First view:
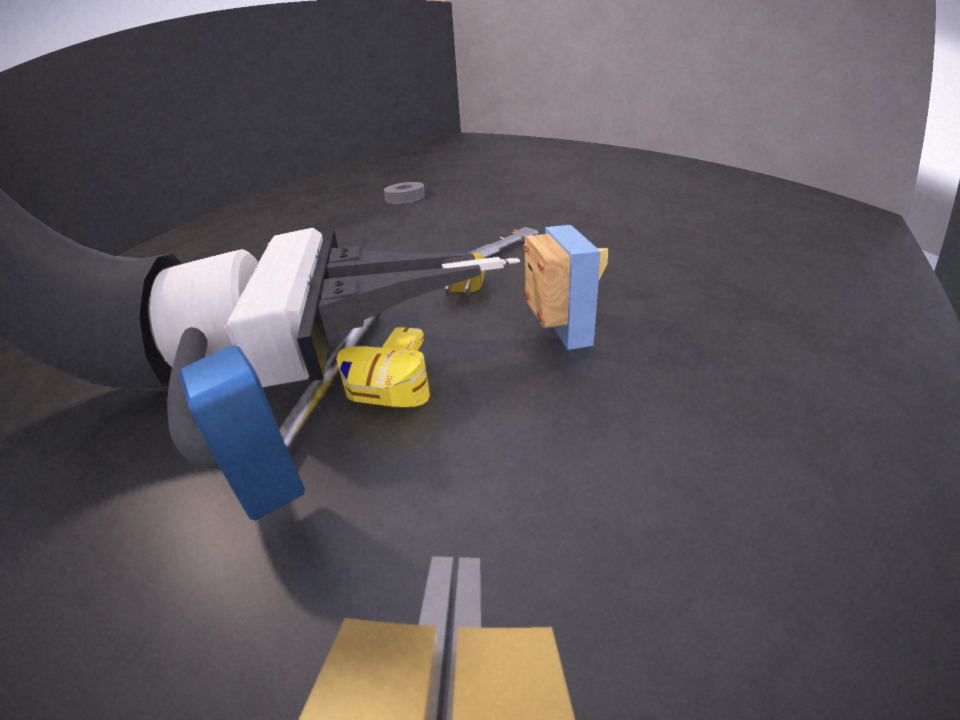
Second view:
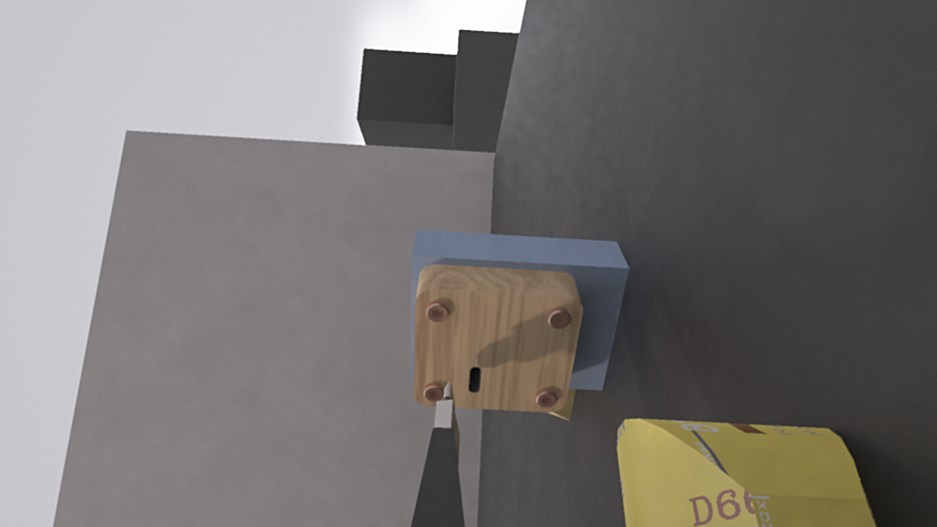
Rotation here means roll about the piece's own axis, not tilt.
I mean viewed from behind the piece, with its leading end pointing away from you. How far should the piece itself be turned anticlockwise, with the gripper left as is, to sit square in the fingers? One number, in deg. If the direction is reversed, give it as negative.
-12

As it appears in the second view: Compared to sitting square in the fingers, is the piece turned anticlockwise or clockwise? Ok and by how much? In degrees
Anticlockwise, 12°

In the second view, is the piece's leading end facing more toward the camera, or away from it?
Away

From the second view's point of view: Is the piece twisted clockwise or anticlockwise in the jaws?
Anticlockwise
